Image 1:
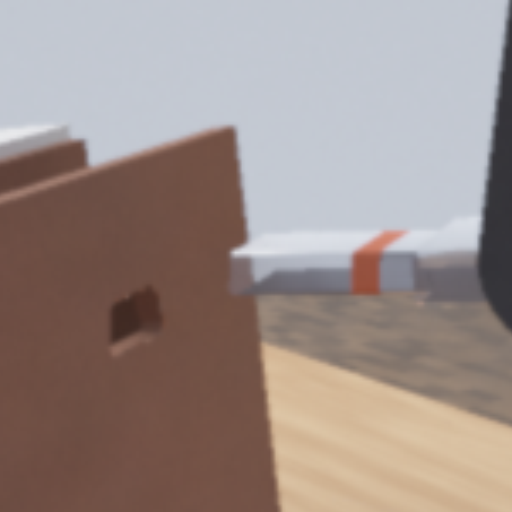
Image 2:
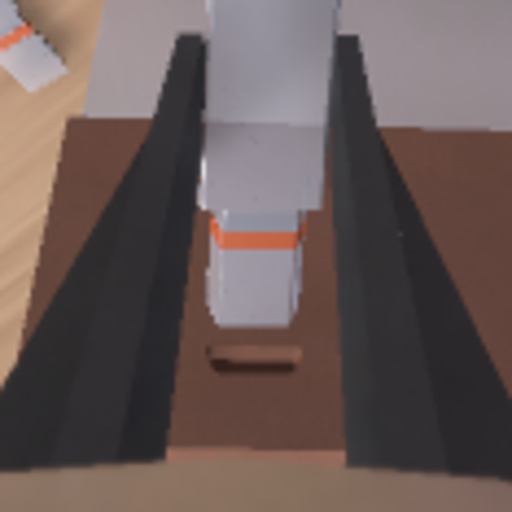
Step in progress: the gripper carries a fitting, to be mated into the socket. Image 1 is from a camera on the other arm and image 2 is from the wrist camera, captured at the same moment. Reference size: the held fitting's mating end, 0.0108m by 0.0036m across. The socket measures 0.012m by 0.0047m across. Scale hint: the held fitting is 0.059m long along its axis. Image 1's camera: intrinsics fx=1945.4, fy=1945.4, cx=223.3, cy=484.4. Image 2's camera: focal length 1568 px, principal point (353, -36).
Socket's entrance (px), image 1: (136, 319)
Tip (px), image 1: (250, 262)
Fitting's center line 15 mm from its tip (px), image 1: (407, 260)
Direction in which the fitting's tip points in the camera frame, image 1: [-0.91, -0.03, 0.41]
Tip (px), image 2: (252, 315)
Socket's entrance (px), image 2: (253, 359)
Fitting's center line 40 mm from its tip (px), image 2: (272, 31)
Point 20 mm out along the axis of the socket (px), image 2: (258, 238)
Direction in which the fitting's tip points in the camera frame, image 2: [-0.08, 0.87, 0.49]
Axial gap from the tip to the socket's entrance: 12.0 mm
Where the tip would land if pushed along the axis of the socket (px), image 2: (249, 387)
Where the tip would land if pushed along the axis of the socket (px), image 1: (131, 269)
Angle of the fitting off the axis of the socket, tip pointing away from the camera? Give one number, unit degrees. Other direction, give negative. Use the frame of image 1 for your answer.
1
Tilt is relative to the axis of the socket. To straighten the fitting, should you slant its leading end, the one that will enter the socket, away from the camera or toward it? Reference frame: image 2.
away
